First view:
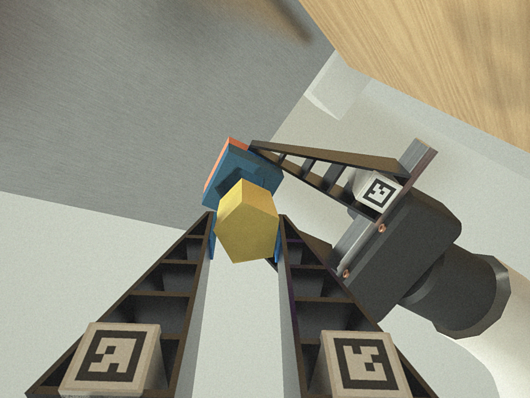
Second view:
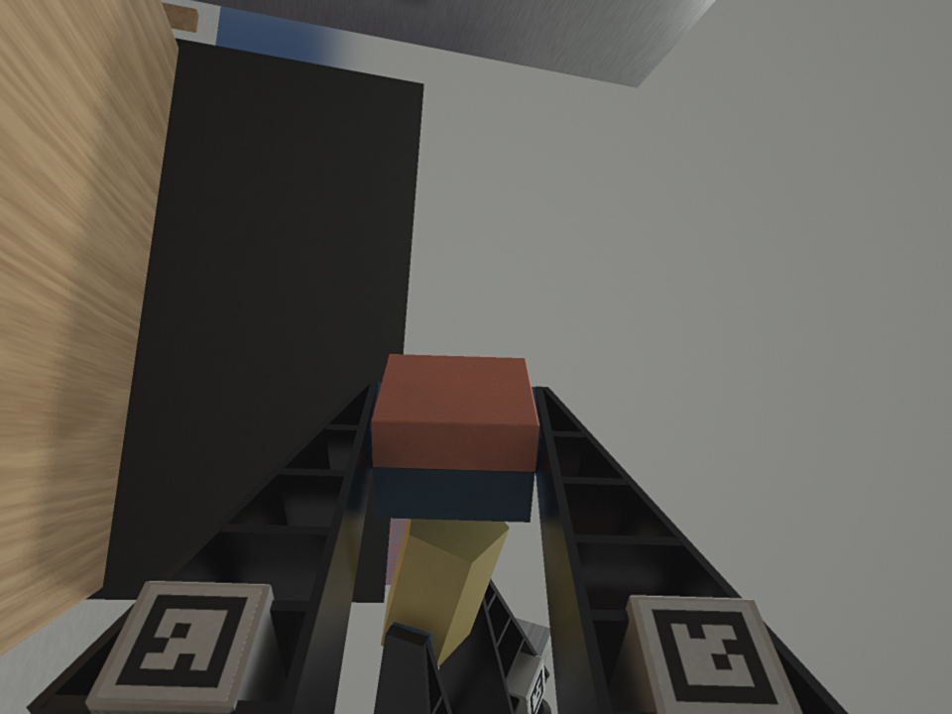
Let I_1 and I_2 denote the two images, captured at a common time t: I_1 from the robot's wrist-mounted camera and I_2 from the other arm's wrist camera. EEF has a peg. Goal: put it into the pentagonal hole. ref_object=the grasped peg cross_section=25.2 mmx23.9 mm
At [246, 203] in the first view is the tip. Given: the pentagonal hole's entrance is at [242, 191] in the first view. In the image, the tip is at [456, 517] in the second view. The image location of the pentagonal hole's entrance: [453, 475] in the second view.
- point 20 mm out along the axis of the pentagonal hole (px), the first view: [243, 210]
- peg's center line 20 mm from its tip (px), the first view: [247, 216]
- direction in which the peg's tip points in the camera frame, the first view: [-0.04, -0.26, 0.96]
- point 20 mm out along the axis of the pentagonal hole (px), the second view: [451, 542]
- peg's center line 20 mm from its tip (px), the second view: [439, 572]
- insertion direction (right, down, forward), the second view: [0.03, -0.91, -0.42]
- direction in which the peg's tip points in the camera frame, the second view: [0.22, -0.83, -0.51]
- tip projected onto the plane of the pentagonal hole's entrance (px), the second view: [457, 482]
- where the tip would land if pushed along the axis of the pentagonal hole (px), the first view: [245, 194]

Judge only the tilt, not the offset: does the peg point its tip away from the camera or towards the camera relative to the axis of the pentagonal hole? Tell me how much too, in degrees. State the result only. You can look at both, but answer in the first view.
13° away

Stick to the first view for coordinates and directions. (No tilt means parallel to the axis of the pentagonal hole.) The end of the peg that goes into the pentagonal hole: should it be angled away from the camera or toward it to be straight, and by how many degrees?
Toward the camera, 13°

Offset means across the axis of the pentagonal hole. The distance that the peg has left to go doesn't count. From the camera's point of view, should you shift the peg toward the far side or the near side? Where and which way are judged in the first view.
The near side

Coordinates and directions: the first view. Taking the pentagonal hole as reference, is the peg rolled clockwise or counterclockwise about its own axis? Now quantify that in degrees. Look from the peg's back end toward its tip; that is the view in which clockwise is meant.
0°
